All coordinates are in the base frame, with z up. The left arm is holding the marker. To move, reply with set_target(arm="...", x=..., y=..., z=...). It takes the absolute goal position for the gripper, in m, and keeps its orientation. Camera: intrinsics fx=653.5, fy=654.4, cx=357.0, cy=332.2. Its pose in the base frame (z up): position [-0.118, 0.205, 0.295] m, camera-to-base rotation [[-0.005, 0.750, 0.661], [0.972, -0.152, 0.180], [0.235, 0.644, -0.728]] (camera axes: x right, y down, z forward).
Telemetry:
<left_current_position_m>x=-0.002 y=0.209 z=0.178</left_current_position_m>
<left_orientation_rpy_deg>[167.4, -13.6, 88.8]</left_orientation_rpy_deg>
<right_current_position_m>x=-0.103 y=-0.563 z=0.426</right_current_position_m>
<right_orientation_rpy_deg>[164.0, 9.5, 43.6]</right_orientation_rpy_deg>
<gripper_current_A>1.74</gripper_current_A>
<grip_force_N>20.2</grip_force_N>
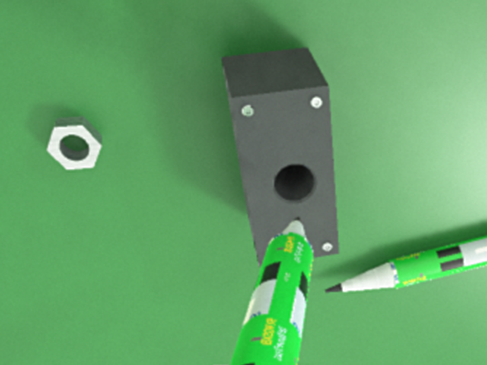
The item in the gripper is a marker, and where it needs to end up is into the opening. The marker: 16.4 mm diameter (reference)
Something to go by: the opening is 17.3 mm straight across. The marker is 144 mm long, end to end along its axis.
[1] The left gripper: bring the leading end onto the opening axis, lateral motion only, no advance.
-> set_target(arm="left", x=-0.006, y=0.211, z=0.178)
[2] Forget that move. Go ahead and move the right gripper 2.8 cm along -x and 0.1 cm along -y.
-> set_target(arm="right", x=-0.131, y=-0.564, z=0.426)
